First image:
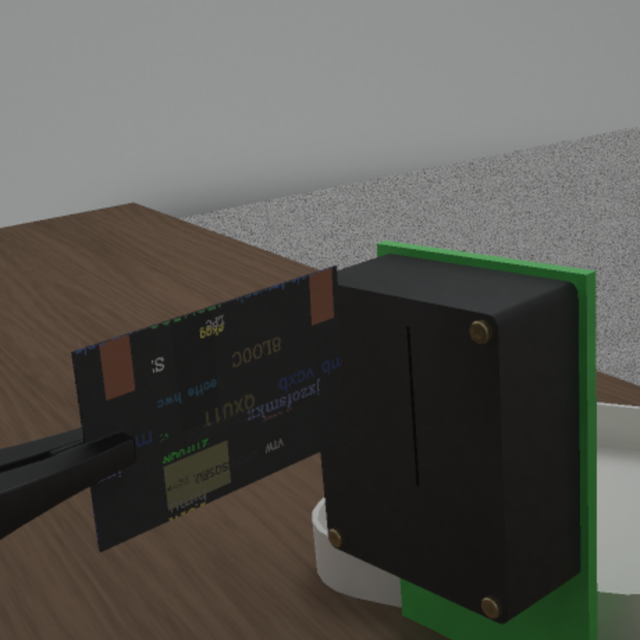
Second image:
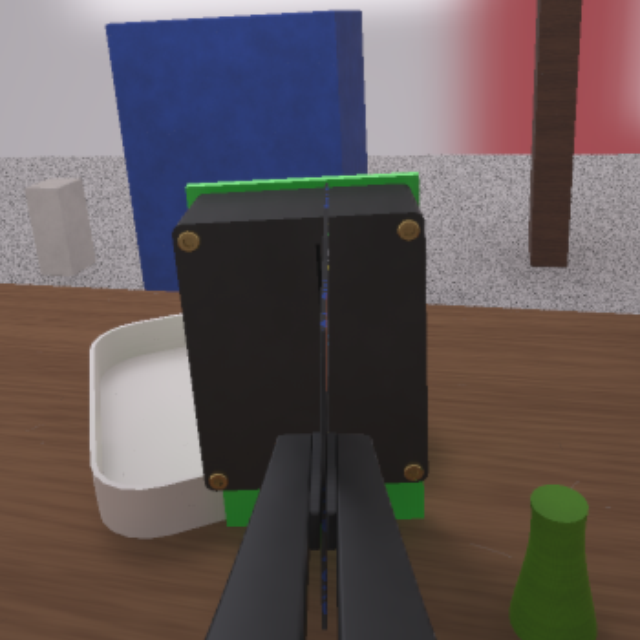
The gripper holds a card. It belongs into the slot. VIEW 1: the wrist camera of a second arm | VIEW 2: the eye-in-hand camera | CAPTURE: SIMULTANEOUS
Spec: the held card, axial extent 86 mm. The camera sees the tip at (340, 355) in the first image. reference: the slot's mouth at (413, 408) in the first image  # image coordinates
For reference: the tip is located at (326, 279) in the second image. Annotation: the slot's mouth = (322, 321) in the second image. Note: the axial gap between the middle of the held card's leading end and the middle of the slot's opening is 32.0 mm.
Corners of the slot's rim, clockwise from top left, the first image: (406, 329), (409, 329), (419, 484), (416, 483)
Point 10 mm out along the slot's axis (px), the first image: (391, 418)
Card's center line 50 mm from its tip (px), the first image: (203, 409)
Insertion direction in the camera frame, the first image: [0.77, -0.28, 0.57]
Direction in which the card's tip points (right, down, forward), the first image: [0.77, -0.28, 0.57]
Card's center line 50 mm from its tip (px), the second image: (325, 371)
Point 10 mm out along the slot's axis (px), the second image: (322, 335)
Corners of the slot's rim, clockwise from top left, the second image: (315, 247), (319, 247), (328, 391), (325, 391)
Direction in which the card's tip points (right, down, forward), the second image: [0.00, -0.30, 0.95]
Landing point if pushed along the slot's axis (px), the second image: (327, 241)
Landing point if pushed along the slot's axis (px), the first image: (415, 325)

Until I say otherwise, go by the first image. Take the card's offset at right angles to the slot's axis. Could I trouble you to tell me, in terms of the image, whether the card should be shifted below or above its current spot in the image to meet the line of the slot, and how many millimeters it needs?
Below, 23.2 mm

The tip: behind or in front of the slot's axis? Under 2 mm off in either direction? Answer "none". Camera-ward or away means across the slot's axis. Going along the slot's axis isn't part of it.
In front

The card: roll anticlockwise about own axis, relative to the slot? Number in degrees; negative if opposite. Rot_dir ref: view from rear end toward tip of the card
-3

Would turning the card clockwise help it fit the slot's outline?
No.

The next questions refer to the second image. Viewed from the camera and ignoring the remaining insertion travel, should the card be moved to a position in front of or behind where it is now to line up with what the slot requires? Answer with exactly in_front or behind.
behind

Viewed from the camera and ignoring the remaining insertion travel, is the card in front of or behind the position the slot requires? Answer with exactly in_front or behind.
in_front
